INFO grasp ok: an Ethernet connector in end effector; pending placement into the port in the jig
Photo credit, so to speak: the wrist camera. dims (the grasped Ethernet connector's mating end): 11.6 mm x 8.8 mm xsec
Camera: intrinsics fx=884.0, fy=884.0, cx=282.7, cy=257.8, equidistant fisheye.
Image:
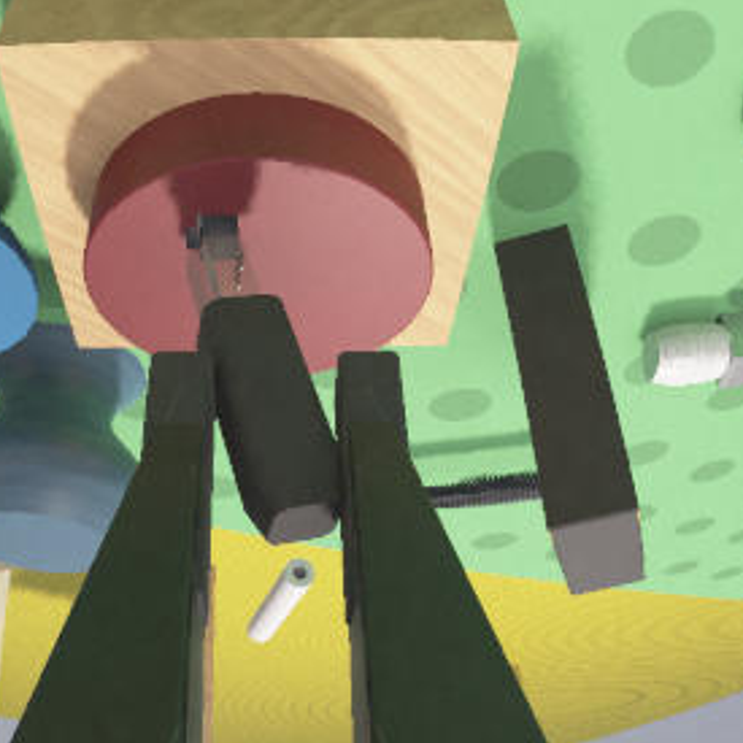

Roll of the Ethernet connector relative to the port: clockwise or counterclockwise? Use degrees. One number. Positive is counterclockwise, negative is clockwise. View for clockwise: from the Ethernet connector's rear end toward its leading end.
-11

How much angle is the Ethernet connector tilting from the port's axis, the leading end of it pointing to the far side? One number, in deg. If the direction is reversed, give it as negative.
6

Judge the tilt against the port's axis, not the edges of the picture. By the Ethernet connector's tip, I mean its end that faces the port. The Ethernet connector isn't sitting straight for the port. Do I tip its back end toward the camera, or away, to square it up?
Away

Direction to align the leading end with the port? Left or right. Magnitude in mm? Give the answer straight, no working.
0.0 mm

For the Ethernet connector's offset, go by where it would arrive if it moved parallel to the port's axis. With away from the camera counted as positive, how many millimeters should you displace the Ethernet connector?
-1.6 mm

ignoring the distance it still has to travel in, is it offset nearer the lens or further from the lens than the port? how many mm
further from the lens, 1.6 mm

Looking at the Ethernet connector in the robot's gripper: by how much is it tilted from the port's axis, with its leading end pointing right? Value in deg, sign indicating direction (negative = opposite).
-15

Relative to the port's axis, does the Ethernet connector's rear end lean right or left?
right

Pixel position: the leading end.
(217, 259)

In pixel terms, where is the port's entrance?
(218, 238)

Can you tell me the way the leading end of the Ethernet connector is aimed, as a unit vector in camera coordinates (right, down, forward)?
[-0.28, -0.69, 0.67]

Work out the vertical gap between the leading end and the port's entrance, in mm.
3.4

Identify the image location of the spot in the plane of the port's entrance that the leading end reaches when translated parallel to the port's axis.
(218, 244)

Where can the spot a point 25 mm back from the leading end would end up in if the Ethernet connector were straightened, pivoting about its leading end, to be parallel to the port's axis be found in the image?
(212, 380)

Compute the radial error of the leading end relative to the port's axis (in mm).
1.6
